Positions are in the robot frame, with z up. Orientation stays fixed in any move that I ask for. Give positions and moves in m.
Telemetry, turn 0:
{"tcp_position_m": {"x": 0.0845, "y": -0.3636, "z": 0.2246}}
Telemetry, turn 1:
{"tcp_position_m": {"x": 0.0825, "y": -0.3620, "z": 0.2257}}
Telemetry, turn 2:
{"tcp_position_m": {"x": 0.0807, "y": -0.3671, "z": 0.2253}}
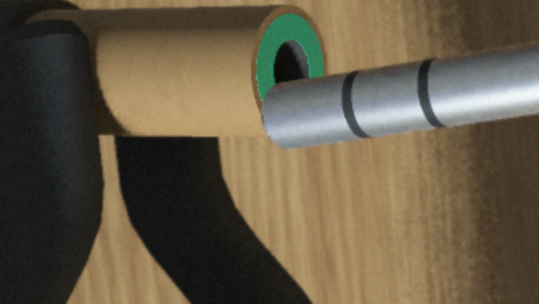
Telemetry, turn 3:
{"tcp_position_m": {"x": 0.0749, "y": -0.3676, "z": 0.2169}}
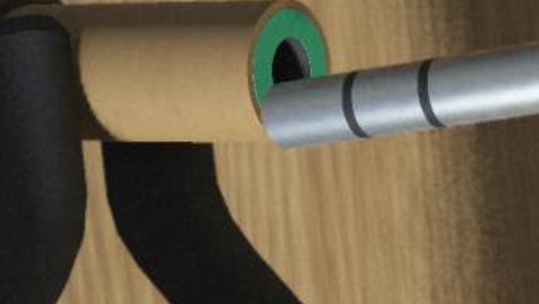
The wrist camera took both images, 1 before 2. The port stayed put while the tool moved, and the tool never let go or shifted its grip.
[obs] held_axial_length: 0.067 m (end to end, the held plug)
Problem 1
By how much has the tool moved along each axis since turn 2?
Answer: {"x": -0.0058, "y": -0.0005, "z": -0.0084}
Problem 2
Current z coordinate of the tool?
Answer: 0.2169 m
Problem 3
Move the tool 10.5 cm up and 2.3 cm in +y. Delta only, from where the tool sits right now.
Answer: {"x": 0.0000, "y": 0.0230, "z": 0.1050}
